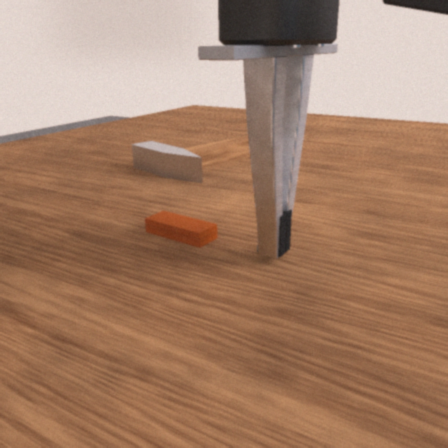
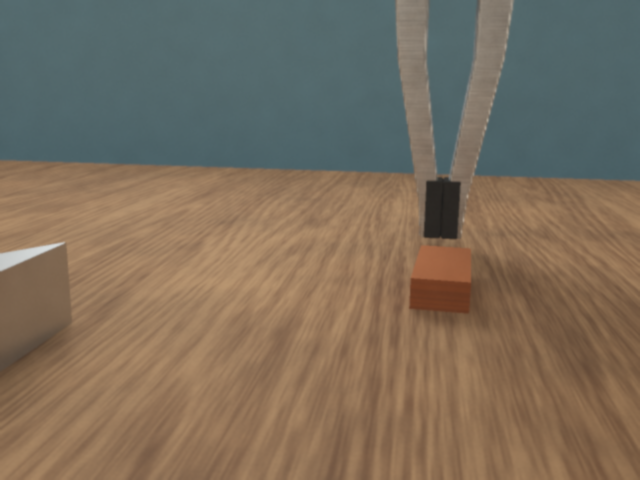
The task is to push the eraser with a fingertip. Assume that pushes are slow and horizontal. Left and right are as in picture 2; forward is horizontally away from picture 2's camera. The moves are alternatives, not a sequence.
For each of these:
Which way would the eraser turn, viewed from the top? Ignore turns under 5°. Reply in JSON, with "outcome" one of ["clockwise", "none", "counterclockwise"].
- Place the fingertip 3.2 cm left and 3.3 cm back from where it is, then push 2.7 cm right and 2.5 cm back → {"outcome": "clockwise"}
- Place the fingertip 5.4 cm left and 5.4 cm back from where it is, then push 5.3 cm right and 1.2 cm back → {"outcome": "clockwise"}
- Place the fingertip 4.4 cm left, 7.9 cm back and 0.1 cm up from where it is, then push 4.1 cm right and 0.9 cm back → {"outcome": "counterclockwise"}
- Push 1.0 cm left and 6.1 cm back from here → {"outcome": "none"}
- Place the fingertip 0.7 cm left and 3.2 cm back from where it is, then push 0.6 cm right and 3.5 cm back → {"outcome": "clockwise"}
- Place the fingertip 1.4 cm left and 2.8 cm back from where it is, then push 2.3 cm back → {"outcome": "none"}
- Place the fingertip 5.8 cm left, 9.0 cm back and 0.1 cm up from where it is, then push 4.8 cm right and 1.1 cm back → {"outcome": "counterclockwise"}
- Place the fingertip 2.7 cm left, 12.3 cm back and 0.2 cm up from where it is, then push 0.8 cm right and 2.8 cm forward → {"outcome": "none"}
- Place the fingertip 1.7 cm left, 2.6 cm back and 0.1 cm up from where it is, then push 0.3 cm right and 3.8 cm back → {"outcome": "none"}
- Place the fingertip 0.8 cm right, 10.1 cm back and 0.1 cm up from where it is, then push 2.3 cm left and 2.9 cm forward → {"outcome": "clockwise"}
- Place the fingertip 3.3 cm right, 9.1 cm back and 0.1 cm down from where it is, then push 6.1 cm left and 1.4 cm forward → {"outcome": "clockwise"}
